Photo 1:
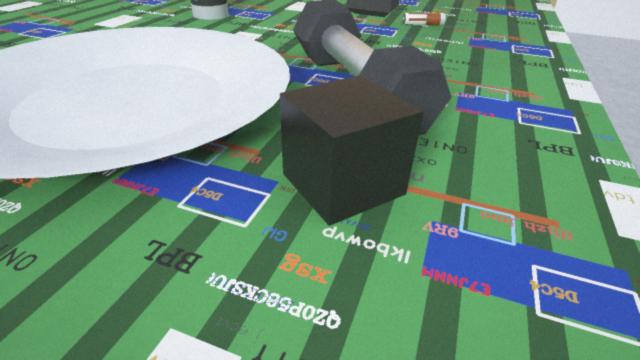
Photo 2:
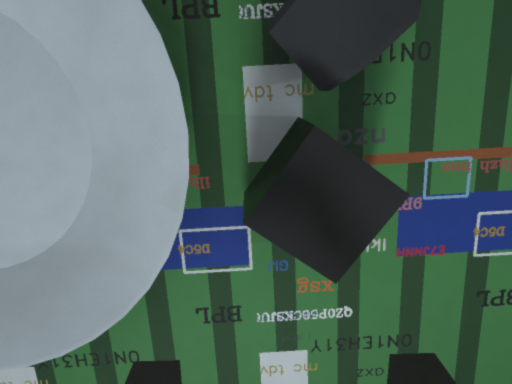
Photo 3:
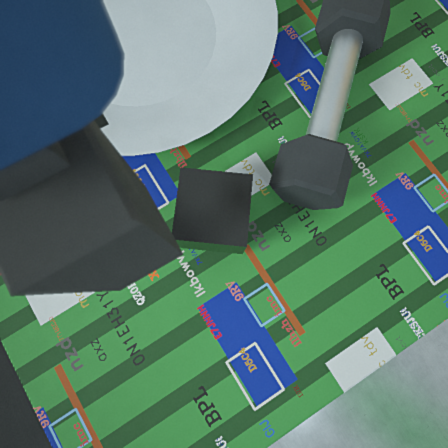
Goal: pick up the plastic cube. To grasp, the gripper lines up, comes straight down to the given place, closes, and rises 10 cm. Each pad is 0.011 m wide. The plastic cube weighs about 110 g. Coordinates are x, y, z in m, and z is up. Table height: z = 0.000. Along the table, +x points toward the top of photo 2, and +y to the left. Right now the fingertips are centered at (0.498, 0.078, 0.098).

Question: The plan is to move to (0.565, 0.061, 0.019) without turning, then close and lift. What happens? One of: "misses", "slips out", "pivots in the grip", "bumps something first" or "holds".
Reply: slips out

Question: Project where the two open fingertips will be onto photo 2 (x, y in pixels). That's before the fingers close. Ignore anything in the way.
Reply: (240, 126) and (375, 124)

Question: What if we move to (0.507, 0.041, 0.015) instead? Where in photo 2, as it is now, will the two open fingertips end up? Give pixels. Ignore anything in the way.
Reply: (281, 239) and (402, 237)

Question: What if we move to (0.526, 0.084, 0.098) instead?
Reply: (155, 290) and (373, 285)
